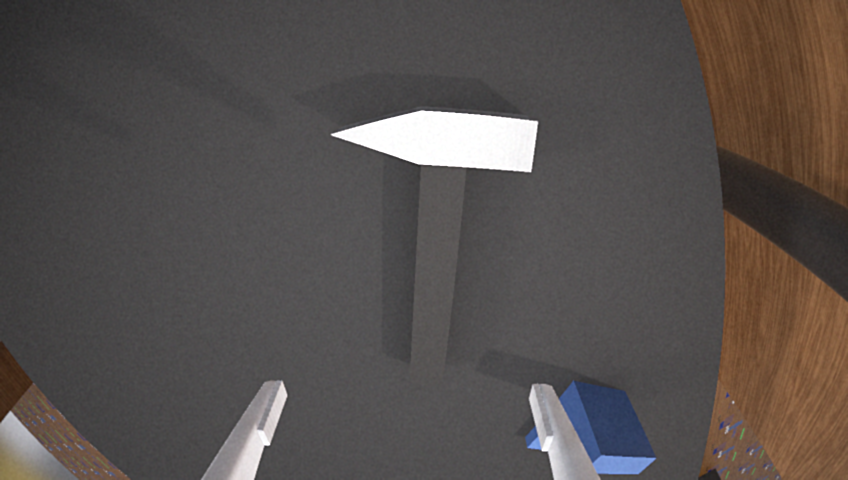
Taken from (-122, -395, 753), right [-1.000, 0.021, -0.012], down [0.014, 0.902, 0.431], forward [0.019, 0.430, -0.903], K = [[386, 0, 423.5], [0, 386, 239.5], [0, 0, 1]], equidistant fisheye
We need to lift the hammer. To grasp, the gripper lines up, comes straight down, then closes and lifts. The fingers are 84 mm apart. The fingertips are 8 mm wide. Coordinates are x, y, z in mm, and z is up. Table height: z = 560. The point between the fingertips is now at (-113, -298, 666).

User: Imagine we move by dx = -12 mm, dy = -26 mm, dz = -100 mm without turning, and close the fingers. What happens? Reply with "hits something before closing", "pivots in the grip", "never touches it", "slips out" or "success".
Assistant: success

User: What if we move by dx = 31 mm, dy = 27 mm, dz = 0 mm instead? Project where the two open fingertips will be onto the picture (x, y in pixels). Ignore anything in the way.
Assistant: (232, 423) and (437, 439)

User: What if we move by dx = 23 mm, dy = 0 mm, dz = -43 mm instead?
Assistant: (266, 313) and (456, 317)

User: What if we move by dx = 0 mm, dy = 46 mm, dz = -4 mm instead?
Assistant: (314, 451) and (511, 454)
